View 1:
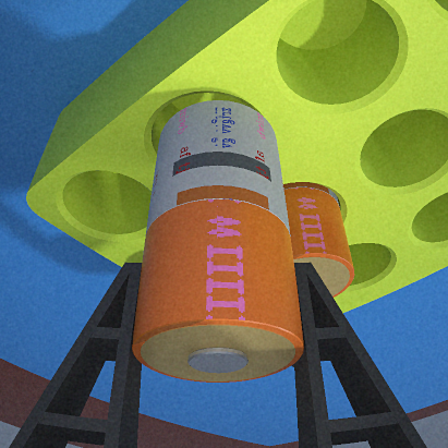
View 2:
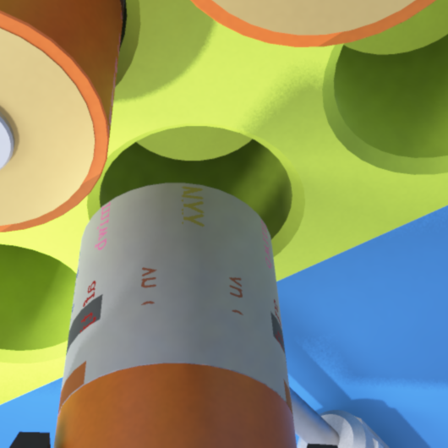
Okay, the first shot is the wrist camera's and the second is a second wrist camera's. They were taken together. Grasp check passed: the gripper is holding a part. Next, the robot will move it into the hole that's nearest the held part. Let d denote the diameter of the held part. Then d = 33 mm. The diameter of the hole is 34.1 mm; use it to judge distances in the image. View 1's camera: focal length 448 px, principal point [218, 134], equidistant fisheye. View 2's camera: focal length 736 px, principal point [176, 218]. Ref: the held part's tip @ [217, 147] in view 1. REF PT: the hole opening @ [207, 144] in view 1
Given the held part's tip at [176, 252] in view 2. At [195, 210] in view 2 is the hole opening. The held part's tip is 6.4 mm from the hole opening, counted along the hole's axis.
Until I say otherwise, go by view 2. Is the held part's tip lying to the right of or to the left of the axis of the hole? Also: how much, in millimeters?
3 mm left

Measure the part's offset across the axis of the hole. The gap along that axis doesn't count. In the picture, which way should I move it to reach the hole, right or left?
right

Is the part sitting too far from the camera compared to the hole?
Yes

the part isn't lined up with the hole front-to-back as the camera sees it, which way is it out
back, away from the camera

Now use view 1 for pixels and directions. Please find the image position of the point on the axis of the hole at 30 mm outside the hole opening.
[205, 223]

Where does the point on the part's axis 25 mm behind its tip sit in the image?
[217, 216]

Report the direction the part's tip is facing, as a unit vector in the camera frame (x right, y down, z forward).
[0.00, -0.64, 0.77]

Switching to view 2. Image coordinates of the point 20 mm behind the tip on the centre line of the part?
[175, 347]

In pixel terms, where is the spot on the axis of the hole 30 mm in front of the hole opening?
[198, 352]

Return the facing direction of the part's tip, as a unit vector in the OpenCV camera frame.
[0.00, -0.70, 0.72]

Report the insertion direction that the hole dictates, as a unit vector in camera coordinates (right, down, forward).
[0.00, -0.70, 0.72]

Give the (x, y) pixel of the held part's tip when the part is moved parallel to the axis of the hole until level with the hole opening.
[176, 226]

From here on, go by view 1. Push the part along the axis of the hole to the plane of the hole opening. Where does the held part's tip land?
[217, 133]

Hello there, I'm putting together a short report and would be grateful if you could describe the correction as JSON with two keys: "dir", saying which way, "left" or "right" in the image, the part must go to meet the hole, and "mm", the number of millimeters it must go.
{"dir": "left", "mm": 3}

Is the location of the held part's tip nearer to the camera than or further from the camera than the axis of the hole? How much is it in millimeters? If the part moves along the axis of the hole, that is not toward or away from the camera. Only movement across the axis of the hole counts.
4 mm nearer
